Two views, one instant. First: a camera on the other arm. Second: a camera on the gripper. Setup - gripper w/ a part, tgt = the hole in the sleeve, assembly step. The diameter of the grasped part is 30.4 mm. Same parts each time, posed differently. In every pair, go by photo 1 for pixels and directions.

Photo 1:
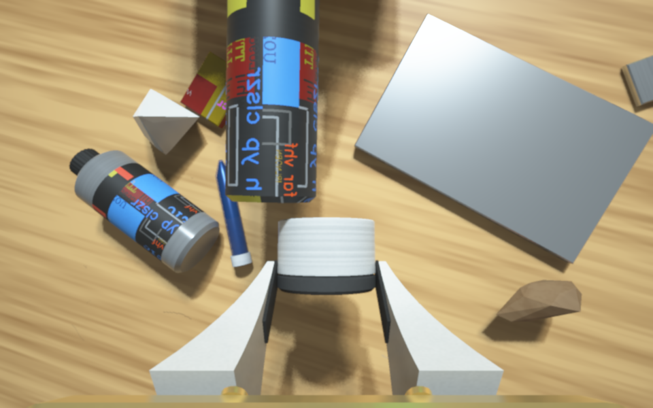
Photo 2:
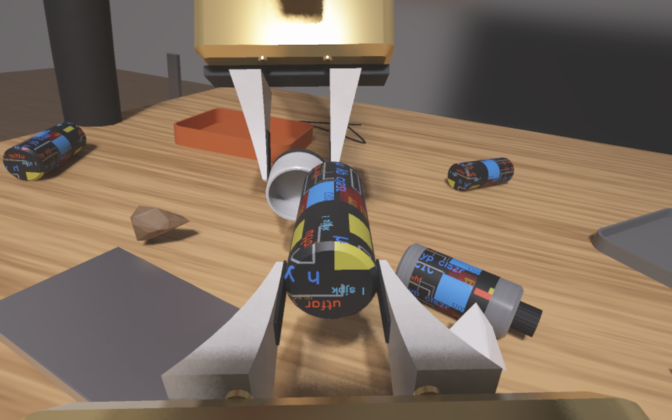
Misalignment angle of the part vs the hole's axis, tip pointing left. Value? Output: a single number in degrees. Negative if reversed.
0
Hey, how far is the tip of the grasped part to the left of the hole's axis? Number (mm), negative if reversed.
19.3
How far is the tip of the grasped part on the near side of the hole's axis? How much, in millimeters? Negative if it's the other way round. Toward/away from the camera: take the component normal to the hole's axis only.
6.6

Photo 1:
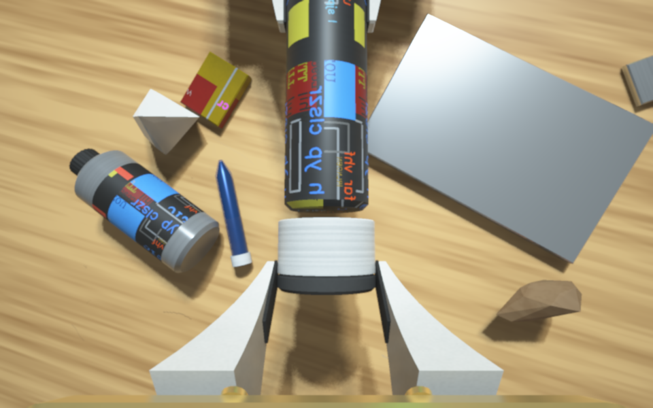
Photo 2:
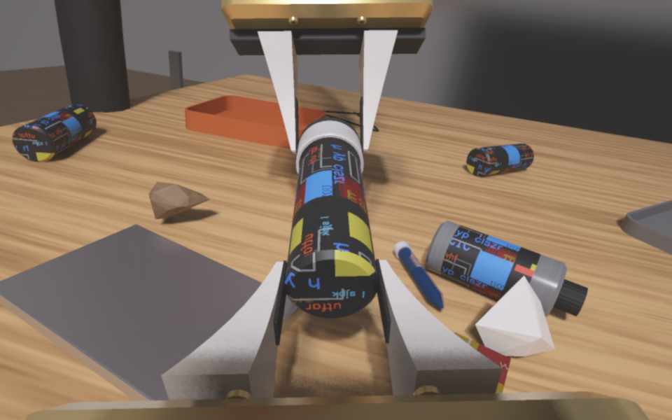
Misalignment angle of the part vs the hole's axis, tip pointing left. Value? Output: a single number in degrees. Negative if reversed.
0
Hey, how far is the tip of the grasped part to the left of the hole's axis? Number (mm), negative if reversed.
0.0
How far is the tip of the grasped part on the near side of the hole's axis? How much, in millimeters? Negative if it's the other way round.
0.0

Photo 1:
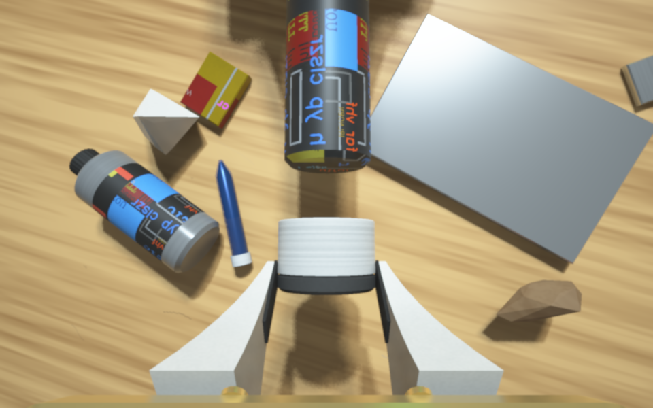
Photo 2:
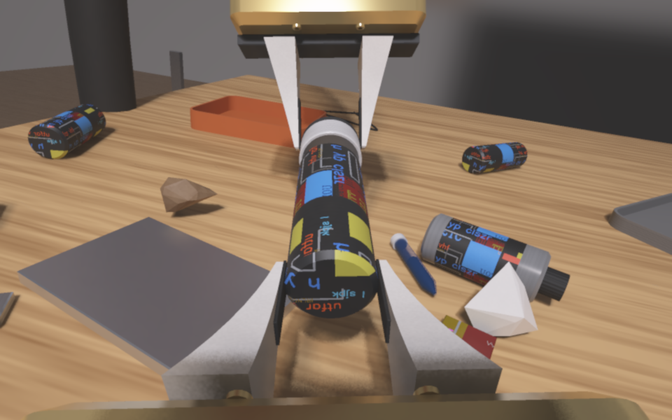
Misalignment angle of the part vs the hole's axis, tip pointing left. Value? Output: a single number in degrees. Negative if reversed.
0
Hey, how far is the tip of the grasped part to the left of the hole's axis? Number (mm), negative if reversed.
-0.4
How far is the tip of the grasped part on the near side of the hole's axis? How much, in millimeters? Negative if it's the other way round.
5.0

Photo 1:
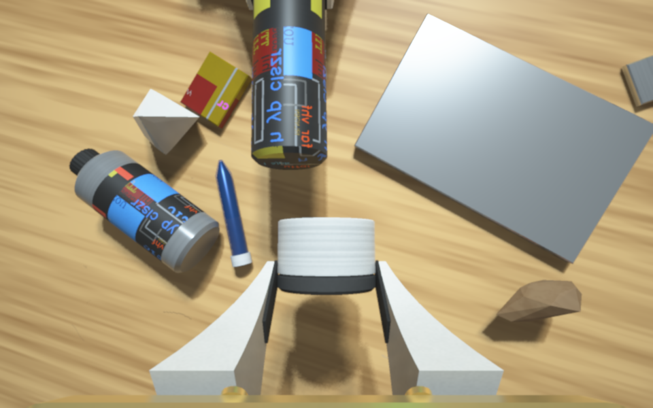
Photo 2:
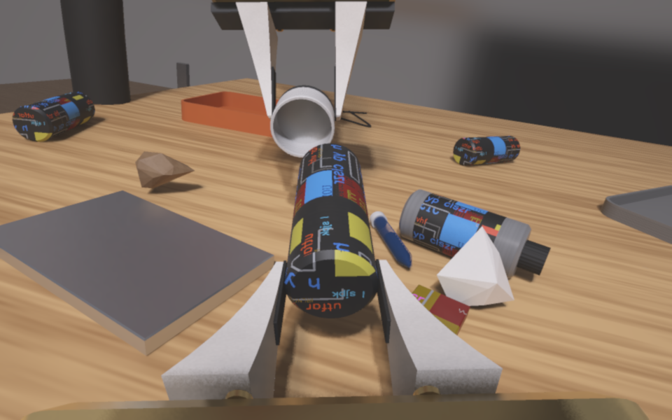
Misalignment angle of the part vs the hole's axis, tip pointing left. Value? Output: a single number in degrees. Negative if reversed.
-1
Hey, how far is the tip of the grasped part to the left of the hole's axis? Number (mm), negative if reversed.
14.1
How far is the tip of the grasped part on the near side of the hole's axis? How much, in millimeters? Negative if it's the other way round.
-13.5
